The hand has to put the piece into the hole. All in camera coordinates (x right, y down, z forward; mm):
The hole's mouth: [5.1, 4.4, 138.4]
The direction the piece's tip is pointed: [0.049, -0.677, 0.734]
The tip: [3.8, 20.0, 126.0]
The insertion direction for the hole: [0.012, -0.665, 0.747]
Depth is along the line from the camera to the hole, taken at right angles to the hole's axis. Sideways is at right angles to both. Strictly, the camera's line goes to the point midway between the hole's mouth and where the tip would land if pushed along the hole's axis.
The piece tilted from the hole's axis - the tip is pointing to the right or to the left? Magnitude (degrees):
Right, 2 degrees

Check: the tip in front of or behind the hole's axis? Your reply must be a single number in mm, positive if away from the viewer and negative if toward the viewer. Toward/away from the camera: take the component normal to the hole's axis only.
3.4

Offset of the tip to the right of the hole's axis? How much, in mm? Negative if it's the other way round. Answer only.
-1.2

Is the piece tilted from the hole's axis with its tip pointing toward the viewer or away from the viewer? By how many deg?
Toward, 1 degree
